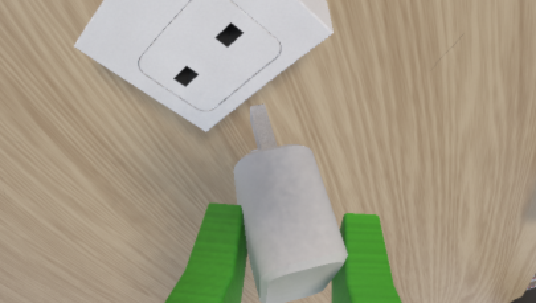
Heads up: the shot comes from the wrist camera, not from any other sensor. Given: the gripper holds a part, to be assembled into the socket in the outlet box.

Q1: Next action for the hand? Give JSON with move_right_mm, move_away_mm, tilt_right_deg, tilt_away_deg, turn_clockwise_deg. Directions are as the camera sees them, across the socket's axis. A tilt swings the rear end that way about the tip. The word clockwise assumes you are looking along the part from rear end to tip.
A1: {"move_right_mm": -18.6, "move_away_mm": -10.3, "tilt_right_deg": -16, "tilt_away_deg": -8, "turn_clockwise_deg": 44}

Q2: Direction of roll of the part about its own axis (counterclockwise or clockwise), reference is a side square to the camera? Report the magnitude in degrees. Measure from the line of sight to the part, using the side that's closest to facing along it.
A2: 9° clockwise
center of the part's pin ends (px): (256, 133)
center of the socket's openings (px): (206, 56)
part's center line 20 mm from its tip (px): (273, 192)
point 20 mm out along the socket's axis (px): (196, 97)
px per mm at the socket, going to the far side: 2.6
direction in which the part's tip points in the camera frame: [-0.26, -0.85, 0.47]
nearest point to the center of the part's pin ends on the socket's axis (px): (195, 99)
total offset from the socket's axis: 21.3 mm
